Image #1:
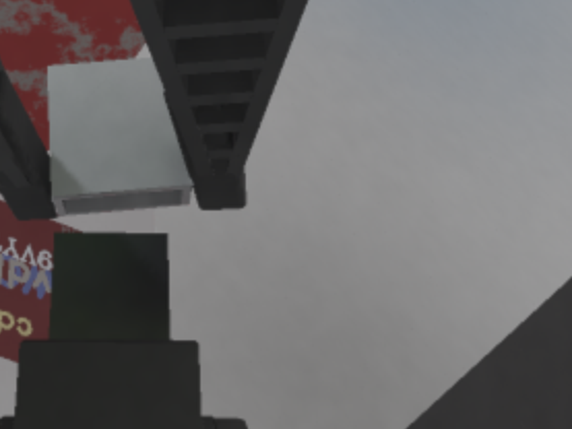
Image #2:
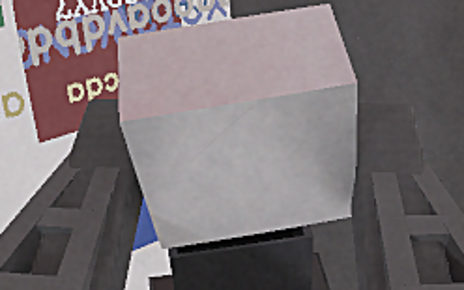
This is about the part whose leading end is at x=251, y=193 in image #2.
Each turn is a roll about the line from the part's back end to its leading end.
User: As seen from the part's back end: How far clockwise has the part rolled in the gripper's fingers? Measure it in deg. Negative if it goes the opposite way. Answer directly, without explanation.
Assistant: -10

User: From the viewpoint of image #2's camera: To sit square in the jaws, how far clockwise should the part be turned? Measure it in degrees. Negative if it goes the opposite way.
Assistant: 10

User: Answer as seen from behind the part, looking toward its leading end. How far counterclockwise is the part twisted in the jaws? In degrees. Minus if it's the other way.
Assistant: 10
